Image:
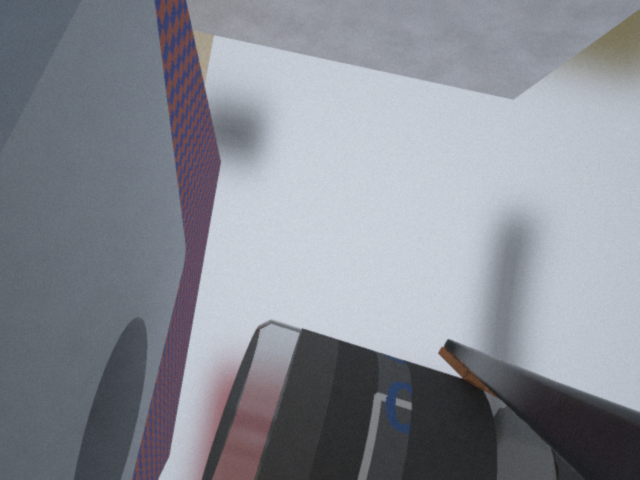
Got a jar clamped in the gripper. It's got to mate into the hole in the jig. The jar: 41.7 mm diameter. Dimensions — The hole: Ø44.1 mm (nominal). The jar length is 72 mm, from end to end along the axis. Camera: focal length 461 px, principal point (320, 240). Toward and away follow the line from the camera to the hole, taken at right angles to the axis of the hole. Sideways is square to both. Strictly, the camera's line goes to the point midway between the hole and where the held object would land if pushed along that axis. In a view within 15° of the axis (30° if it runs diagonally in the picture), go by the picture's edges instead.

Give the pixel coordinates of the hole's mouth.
(116, 426)
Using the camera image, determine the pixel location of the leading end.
(231, 411)
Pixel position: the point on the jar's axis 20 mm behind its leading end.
(321, 440)
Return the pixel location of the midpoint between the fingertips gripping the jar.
(408, 438)
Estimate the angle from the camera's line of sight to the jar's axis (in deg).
86°
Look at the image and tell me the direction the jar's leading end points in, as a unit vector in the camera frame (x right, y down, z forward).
[-0.95, -0.30, 0.00]
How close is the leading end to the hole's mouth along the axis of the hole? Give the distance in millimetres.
22 mm
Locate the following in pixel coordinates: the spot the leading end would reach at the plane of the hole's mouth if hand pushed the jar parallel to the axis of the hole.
(121, 400)
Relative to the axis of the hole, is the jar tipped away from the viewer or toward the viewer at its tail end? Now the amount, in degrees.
Toward, 4°
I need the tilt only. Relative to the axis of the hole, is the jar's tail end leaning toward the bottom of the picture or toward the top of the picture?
Down
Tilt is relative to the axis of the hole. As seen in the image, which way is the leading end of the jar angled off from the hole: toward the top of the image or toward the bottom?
top
